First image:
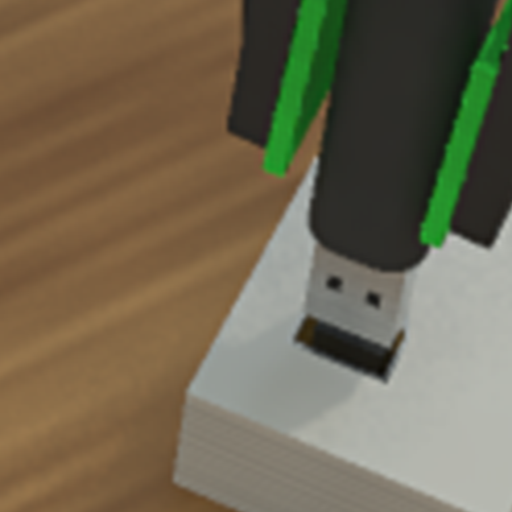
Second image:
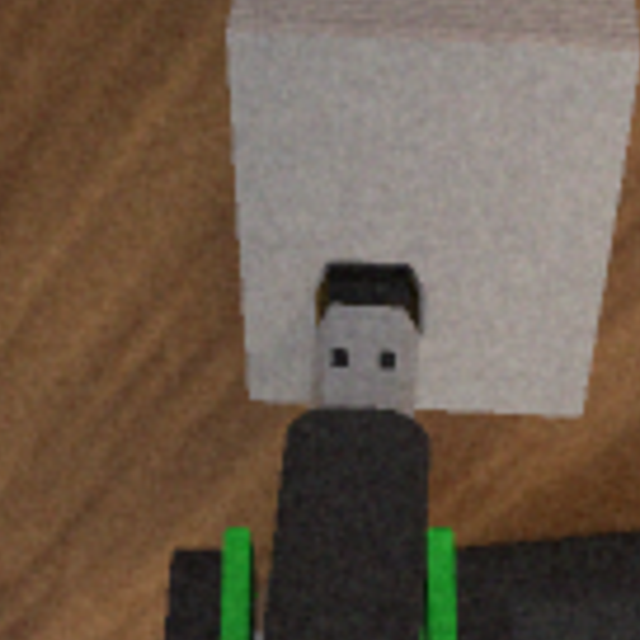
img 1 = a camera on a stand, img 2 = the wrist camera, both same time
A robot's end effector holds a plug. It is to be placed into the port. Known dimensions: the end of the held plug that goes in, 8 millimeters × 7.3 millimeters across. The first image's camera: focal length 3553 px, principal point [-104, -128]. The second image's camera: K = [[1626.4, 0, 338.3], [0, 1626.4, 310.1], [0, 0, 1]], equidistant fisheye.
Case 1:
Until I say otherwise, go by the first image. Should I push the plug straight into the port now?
Yes. It's lined up and straight, so push it straight in.

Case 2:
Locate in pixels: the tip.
[361, 301]

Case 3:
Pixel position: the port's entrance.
[354, 327]

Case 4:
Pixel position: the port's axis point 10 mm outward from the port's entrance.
[369, 256]

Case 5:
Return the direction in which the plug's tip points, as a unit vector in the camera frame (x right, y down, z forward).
[-0.03, 0.69, 0.72]

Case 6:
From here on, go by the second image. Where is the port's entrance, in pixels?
[368, 300]

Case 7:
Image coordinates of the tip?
[367, 335]

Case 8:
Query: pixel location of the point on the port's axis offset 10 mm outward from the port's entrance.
[360, 396]

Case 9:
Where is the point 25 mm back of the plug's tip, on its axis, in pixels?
[346, 606]

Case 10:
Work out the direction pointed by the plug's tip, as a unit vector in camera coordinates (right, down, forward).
[0.07, -0.73, 0.68]

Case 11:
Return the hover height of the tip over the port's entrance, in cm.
0.4 cm

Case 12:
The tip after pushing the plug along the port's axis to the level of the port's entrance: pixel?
[370, 300]

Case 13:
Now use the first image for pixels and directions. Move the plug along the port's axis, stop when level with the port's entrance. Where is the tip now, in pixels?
[356, 327]
